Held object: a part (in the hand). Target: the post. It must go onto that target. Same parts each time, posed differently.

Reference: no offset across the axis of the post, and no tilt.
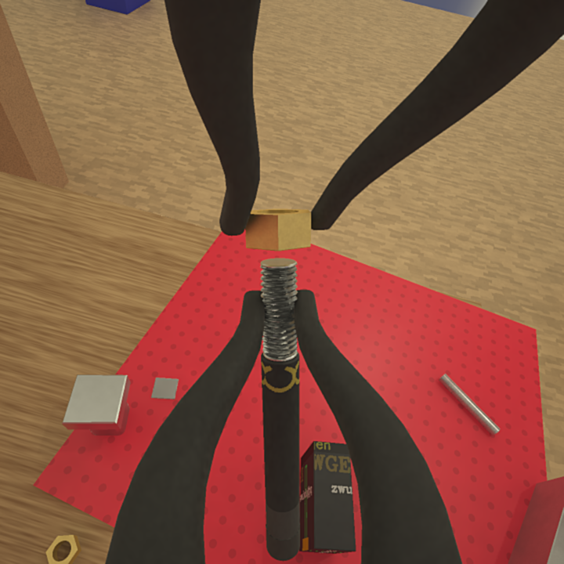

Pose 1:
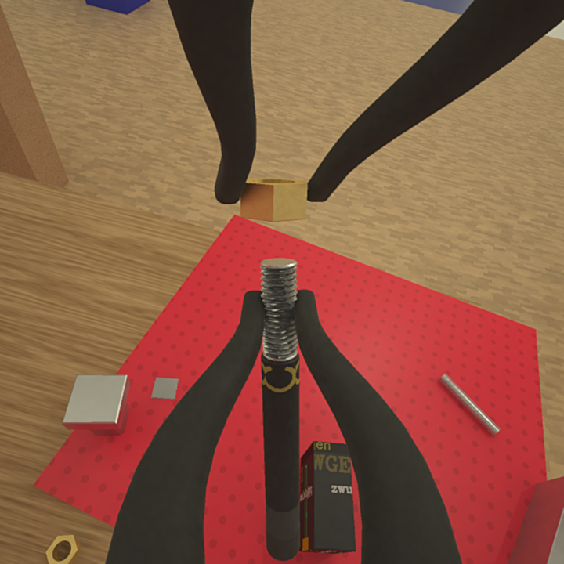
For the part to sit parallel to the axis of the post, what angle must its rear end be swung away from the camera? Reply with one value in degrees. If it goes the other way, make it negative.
5
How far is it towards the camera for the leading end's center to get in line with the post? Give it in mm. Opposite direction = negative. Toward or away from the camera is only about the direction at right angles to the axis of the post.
1.6
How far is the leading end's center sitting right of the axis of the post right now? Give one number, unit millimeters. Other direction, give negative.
-1.4
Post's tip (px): (278, 261)
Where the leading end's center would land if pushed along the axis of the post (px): (274, 260)
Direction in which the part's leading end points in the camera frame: [-0.03, 0.94, 0.35]

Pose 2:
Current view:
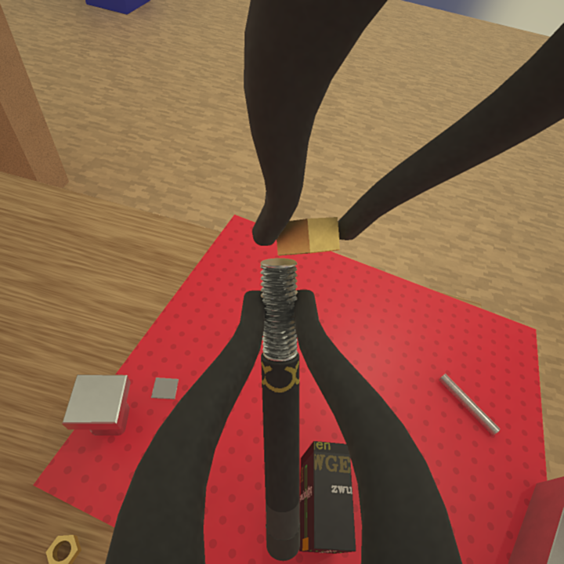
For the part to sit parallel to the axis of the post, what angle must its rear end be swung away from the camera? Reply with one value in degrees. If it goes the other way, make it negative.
-10
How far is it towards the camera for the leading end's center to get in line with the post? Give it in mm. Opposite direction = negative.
4.0
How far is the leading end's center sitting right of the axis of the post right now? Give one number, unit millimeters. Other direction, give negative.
9.3
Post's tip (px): (278, 261)
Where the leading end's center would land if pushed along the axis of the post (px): (307, 258)
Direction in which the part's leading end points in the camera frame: [0.09, 0.99, 0.10]

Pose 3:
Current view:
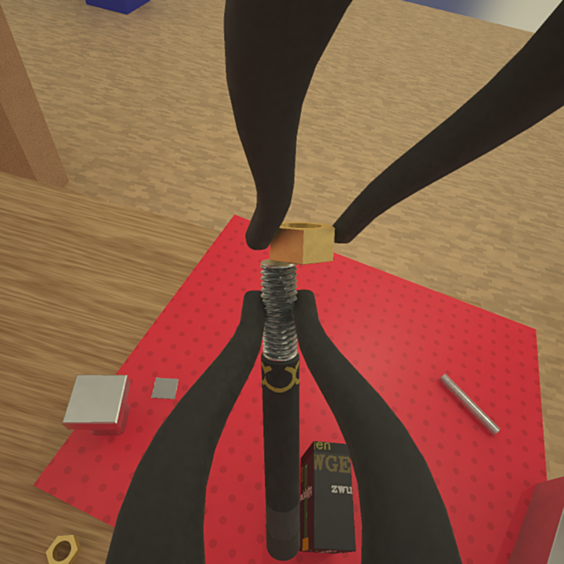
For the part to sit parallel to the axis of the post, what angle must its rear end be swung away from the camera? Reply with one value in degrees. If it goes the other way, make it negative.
0
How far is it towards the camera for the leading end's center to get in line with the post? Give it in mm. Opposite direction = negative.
1.9
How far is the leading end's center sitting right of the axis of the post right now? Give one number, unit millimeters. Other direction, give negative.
6.9
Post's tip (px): (278, 261)
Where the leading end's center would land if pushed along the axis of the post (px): (300, 260)
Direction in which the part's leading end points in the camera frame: [-0.02, 0.96, 0.27]
